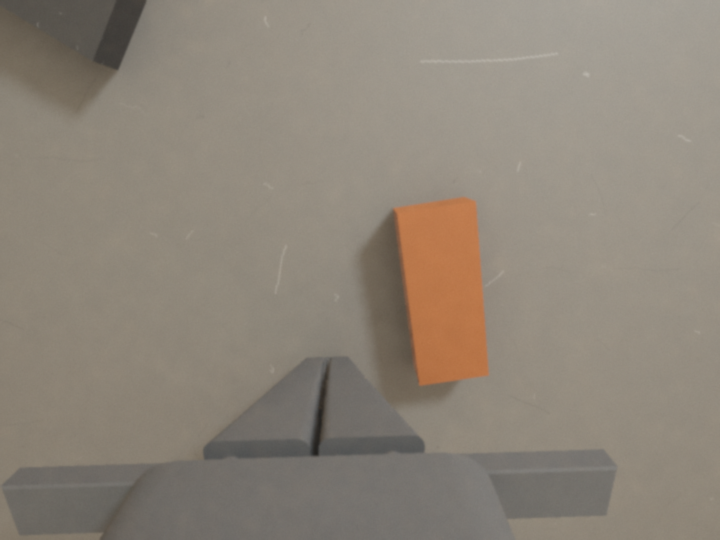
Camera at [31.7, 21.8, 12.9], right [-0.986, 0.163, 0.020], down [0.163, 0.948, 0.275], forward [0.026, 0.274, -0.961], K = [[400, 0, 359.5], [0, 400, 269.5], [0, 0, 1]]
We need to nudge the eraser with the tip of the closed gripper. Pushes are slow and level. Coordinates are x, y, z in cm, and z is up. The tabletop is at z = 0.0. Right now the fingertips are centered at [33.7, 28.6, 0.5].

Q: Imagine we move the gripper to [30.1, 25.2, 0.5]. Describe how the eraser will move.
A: It slides, and turns clockwise by about 15° (seen from above).

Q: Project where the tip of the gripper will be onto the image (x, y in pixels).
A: [420, 255]

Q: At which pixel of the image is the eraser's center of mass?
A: [441, 292]

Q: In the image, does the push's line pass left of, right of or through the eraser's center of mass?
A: Left of it
